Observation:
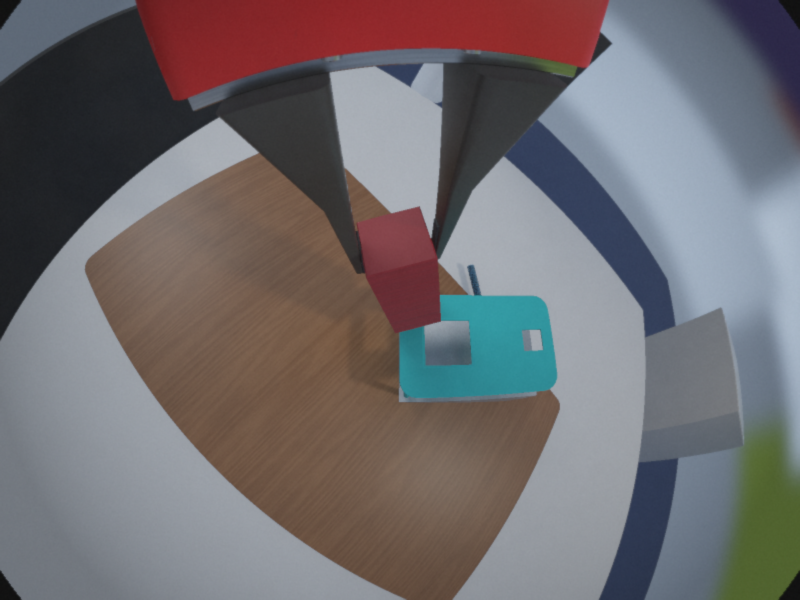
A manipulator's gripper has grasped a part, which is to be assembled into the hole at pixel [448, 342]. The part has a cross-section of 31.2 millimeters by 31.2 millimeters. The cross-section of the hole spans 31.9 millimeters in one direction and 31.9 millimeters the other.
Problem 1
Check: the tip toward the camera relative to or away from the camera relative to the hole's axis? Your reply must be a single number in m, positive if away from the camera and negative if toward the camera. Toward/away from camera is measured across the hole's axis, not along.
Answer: 0.0143
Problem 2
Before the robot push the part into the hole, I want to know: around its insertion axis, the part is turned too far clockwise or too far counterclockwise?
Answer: Too far counterclockwise
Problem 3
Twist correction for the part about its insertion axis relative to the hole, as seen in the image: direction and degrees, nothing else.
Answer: clockwise 12°
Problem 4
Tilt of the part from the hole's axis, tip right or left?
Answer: Right
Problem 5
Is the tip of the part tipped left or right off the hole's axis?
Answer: Right
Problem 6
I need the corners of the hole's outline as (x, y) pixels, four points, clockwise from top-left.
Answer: (424, 320), (469, 320), (472, 364), (425, 365)
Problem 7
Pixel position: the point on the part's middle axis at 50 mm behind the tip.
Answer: (403, 271)
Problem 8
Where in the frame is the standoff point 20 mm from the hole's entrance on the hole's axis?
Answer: (453, 333)
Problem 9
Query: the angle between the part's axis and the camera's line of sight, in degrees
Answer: 23°
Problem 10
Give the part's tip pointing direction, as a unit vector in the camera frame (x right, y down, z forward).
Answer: [0.14, 0.39, 0.91]
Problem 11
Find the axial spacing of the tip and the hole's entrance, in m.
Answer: 0.0080 m
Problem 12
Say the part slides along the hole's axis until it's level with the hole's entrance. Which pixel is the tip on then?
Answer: (412, 310)
